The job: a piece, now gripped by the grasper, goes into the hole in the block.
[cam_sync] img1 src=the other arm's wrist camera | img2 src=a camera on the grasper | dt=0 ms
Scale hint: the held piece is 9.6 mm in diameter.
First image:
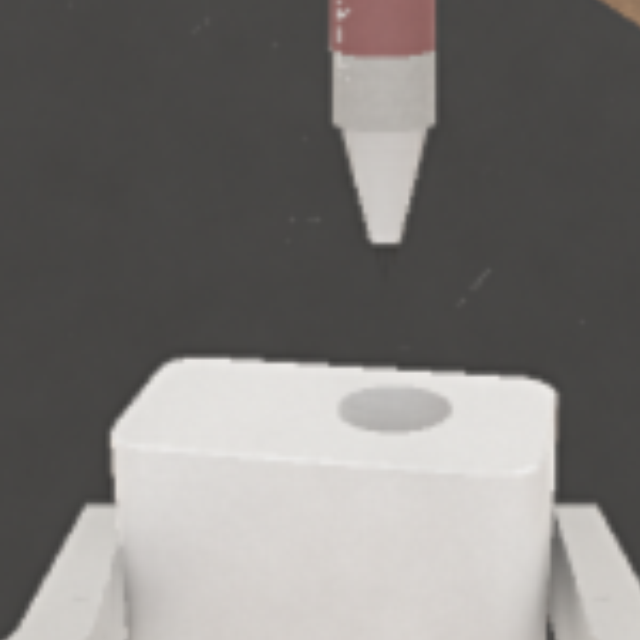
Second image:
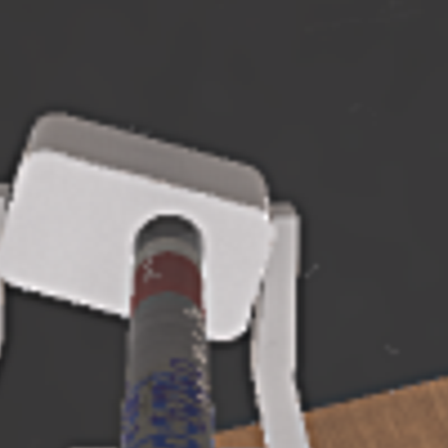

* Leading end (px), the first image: [385, 277]
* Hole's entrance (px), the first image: [393, 408]
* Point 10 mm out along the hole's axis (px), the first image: [393, 310]
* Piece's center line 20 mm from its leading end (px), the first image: [384, 72]
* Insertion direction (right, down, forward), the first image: [0.01, 0.94, 0.34]
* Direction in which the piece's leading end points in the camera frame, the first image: [0.01, 0.94, 0.33]
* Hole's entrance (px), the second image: [168, 248]
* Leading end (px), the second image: [167, 240]
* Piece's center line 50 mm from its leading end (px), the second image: [167, 355]
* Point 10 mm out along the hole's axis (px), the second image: [169, 268]
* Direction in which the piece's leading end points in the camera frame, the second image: [0.02, -0.26, 0.96]
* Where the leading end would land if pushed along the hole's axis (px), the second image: [167, 219]
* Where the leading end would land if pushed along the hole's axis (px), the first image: [386, 389]

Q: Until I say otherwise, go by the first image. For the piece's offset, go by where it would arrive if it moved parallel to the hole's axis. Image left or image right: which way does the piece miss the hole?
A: Image left

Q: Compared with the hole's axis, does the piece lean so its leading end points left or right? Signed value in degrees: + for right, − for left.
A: 0

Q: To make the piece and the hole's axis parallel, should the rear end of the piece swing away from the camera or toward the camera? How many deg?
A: 0°

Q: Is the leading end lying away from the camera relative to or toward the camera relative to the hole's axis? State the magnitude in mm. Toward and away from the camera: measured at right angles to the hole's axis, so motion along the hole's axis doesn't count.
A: Away, 5 mm
